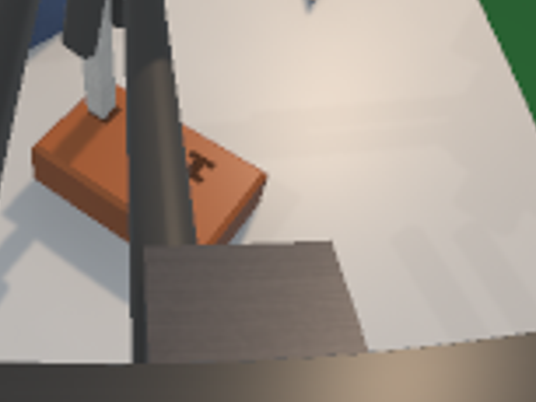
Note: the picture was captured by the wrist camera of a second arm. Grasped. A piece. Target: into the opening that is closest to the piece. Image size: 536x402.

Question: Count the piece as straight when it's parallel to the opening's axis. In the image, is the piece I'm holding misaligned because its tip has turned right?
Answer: Yes
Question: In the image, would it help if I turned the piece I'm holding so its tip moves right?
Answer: No
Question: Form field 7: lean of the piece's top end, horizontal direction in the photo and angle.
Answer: Left, 3°
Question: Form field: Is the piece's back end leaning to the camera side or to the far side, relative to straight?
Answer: The back end leans 5° to the camera side.
